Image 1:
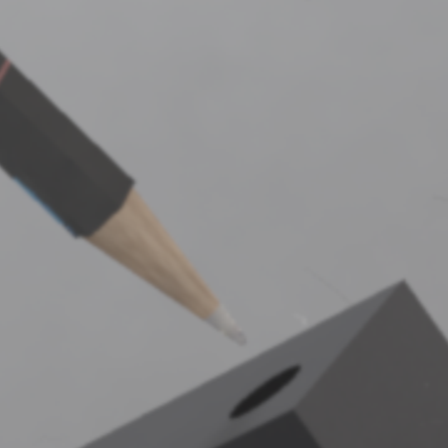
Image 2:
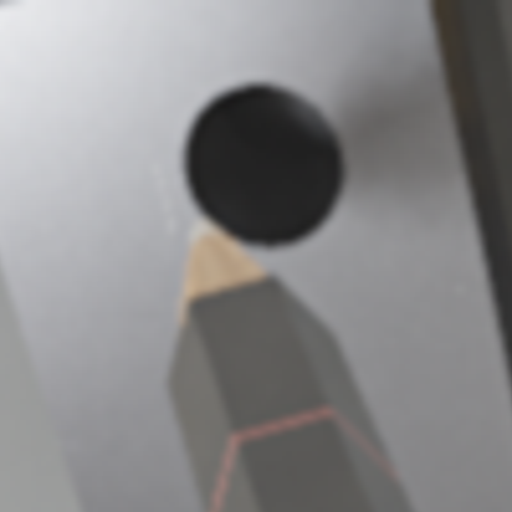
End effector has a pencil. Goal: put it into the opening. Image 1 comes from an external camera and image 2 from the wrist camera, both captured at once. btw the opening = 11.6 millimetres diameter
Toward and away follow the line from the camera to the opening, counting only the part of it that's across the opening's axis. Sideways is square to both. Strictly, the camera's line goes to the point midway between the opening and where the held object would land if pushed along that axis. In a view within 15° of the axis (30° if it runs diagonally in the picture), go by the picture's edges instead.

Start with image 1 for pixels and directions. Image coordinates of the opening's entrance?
[264, 392]
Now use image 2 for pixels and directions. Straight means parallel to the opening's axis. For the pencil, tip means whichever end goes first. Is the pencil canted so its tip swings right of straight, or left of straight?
Left
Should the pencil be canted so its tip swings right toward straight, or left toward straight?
Right
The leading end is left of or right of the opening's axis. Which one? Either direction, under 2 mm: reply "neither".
Left
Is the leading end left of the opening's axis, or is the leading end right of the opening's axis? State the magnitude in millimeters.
Left, 2.7 mm
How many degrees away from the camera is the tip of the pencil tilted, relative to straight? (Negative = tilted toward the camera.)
6°
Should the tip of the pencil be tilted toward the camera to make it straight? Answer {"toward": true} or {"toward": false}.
{"toward": true}
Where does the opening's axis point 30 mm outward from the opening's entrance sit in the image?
[216, 319]
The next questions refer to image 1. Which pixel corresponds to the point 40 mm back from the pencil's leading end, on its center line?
[30, 138]
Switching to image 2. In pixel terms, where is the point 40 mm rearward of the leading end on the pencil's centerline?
[281, 442]
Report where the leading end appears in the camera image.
[201, 227]
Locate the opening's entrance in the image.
[263, 167]
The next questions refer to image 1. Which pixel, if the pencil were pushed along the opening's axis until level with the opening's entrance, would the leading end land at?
[271, 379]
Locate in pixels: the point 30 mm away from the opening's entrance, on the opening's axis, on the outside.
[130, 207]
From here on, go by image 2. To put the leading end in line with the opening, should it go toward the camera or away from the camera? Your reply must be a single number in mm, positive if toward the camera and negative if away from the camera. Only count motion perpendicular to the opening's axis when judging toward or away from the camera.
3.5
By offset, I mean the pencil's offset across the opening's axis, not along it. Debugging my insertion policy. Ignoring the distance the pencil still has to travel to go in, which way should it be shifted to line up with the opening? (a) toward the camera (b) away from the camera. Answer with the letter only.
a
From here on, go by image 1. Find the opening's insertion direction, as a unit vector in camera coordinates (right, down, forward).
[0.58, 0.81, 0.14]
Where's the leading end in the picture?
[244, 343]
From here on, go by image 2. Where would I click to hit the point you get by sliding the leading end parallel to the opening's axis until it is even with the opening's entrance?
[211, 199]
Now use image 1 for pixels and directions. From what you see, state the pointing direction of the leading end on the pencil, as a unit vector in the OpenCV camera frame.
[0.68, 0.67, 0.29]
